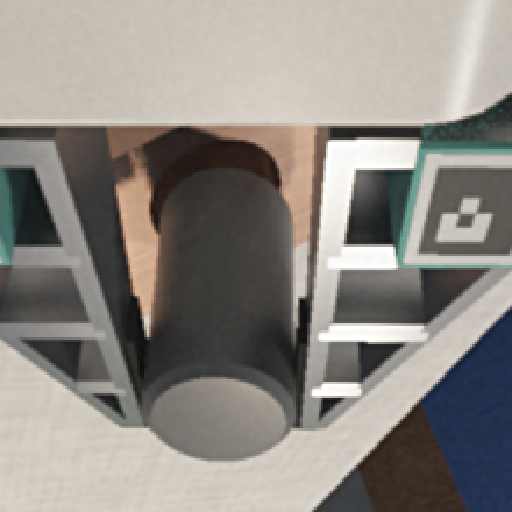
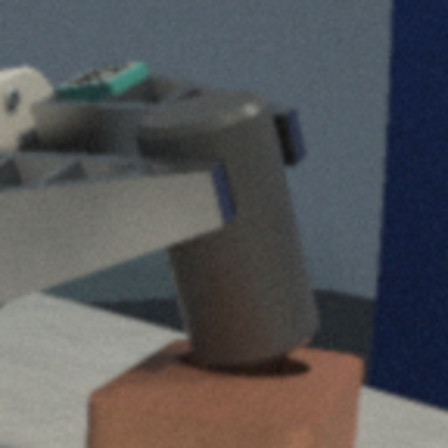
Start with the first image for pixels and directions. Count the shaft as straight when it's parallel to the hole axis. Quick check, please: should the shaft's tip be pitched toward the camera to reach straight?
Yes
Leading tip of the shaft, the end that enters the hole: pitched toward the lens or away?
Away
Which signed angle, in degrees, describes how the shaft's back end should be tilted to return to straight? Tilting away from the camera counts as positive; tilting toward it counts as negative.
+13°
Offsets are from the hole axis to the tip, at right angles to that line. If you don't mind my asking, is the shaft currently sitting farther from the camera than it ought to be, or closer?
farther
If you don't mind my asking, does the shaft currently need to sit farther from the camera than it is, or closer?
closer
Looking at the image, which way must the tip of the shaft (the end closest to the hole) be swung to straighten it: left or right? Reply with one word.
left
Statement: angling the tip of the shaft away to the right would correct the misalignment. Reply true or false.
false
